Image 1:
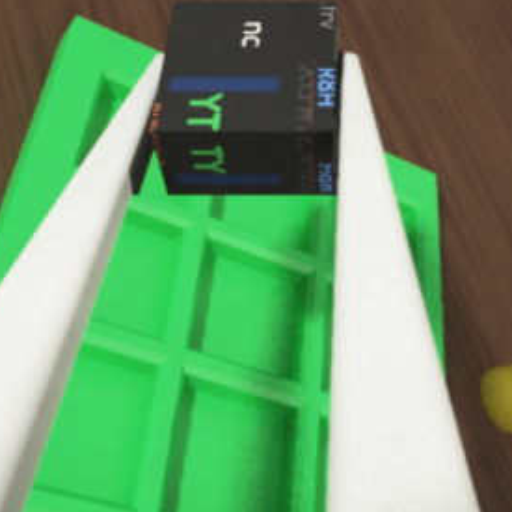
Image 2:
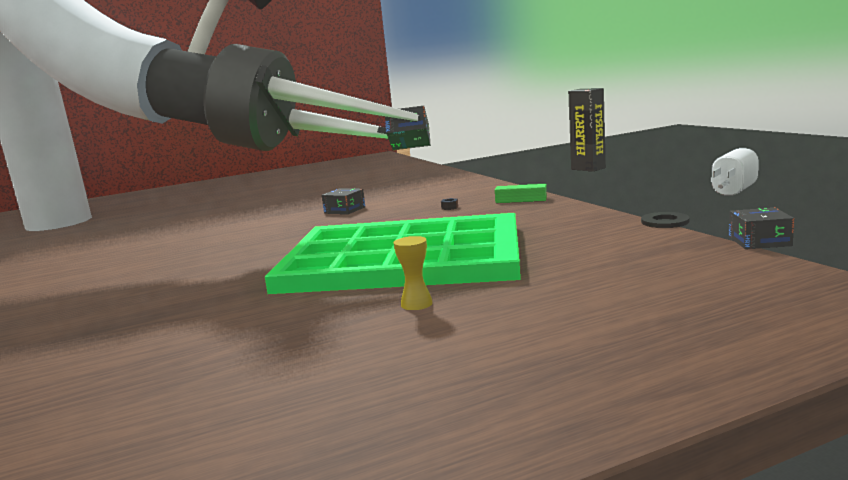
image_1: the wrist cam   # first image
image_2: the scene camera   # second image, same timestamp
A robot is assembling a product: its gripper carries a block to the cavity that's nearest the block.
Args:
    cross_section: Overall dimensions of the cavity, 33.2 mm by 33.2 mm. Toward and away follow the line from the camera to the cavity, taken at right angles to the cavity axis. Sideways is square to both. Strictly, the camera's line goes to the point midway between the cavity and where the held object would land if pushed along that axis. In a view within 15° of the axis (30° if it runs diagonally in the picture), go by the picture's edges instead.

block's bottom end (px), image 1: (257, 128)
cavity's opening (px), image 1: (120, 258)
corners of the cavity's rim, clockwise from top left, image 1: (74, 183), (188, 225), (167, 336), (40, 296)
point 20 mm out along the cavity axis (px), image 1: (152, 221)
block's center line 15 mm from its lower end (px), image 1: (251, 80)
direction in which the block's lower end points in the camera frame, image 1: [0.00, 0.67, 0.74]
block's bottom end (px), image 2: (409, 139)
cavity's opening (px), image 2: (427, 227)
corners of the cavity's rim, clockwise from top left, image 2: (410, 223), (448, 220), (445, 231), (405, 233)
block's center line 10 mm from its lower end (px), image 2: (408, 128)
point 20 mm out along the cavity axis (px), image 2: (425, 204)
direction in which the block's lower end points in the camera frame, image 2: [0.07, 0.95, -0.30]
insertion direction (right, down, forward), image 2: [0.10, 0.96, 0.28]
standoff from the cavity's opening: 74 mm
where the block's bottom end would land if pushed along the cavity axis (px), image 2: (418, 227)
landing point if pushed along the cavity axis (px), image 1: (112, 285)

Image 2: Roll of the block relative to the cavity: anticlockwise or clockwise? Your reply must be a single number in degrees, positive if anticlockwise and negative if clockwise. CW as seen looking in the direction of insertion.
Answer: 2

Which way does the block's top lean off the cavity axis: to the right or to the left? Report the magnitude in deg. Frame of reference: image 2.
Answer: 1° right

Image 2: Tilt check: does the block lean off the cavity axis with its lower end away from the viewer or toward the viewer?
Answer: toward

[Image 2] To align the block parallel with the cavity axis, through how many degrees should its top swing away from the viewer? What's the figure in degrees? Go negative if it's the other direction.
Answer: -34

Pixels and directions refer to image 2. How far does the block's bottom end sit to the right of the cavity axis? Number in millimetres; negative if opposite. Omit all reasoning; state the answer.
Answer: -8

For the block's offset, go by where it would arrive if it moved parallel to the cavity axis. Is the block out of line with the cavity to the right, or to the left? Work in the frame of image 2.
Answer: left

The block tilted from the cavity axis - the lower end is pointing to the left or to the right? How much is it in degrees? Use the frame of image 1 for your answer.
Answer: 28° right
